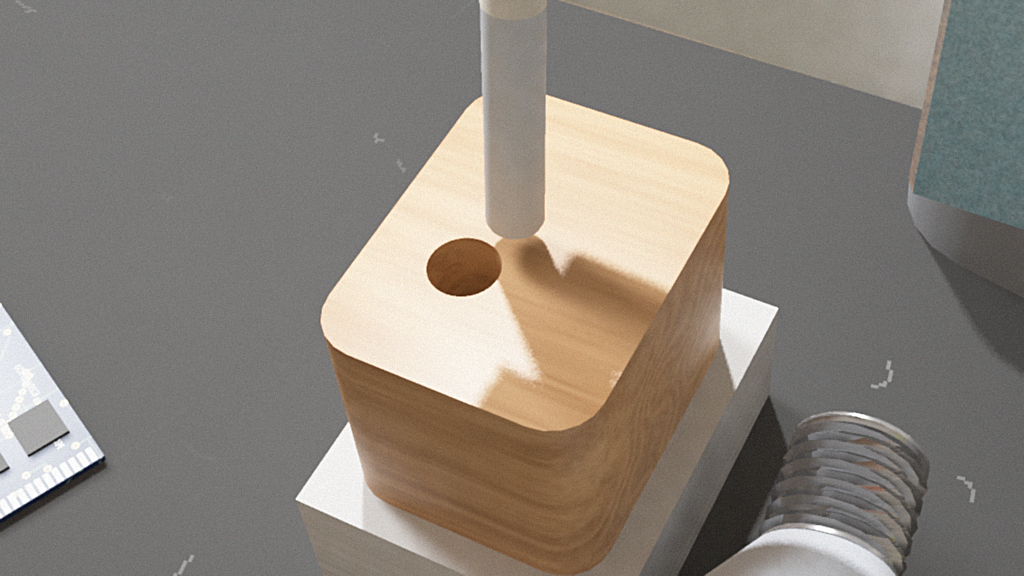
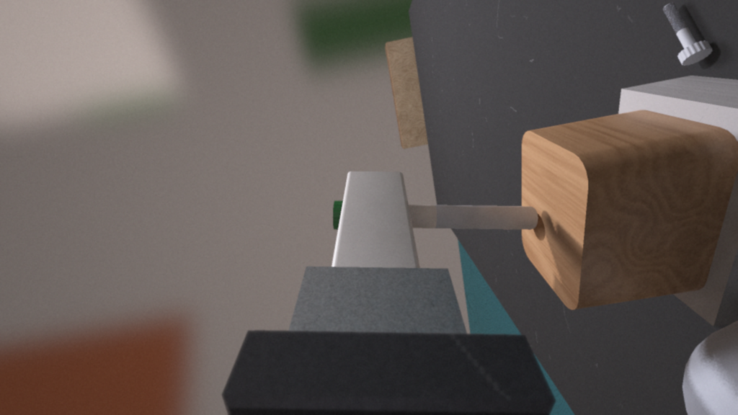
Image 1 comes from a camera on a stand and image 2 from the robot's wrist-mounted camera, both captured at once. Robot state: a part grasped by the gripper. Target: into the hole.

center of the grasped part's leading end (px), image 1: [515, 222]
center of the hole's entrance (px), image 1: [464, 266]
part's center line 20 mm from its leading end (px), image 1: [514, 121]
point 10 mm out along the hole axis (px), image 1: [458, 227]
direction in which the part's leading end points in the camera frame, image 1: [0.01, 0.76, 0.65]
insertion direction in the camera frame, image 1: [0.07, 0.62, 0.78]
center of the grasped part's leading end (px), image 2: [532, 218]
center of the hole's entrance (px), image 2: [538, 226]
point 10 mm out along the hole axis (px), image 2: [515, 230]
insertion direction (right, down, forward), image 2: [0.98, -0.18, -0.06]
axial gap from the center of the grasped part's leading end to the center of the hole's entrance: 5 mm
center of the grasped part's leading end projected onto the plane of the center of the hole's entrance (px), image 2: [544, 215]
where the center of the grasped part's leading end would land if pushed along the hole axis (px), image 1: [517, 242]

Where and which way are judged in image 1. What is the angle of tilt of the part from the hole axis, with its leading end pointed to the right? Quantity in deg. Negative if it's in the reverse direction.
-4.7

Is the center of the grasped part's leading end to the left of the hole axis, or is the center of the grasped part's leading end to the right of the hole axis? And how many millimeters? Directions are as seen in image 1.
9 mm right

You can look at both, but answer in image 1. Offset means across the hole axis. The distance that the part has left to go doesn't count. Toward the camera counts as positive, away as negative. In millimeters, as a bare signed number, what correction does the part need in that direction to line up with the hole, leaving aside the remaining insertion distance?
4

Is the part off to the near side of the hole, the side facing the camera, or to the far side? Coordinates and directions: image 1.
far

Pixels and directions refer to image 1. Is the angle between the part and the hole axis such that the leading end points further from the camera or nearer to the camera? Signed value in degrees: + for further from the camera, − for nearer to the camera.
-10.4

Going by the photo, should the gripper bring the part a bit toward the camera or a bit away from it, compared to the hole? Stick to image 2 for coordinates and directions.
A bit away from the camera, 9 mm.

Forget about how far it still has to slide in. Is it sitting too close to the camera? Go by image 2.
Yes
